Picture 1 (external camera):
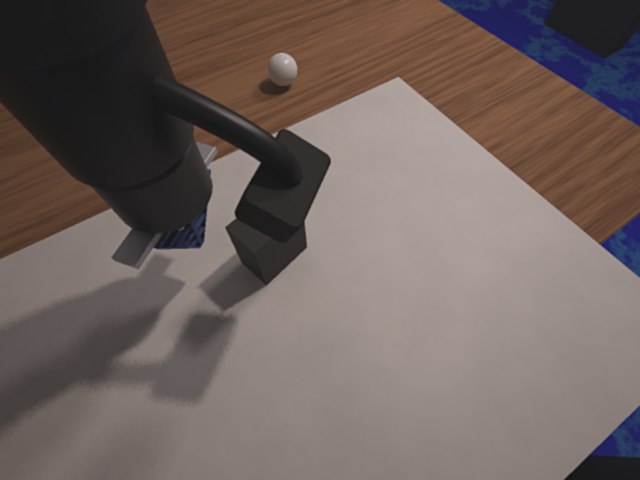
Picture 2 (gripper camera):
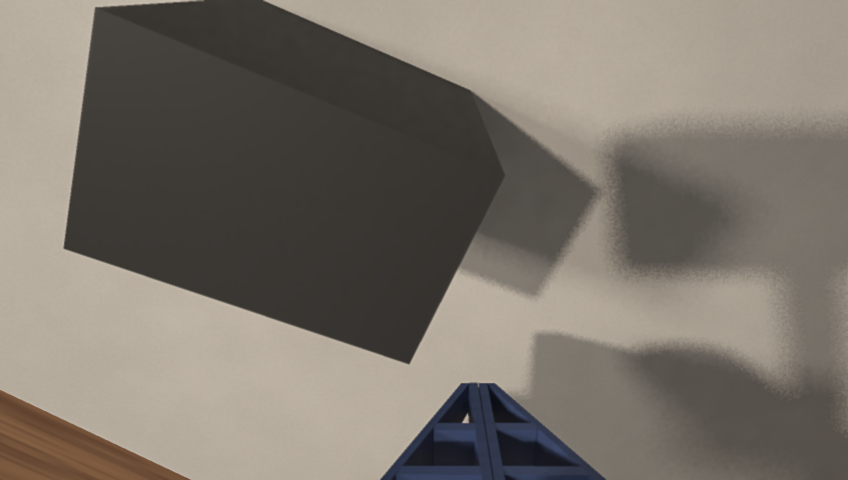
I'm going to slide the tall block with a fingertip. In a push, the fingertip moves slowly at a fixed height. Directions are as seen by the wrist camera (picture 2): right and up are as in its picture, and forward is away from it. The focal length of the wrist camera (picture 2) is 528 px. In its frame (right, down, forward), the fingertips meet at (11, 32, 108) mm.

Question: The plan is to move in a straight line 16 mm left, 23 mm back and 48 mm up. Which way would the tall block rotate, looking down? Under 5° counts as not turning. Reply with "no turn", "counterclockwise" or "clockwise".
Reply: counterclockwise
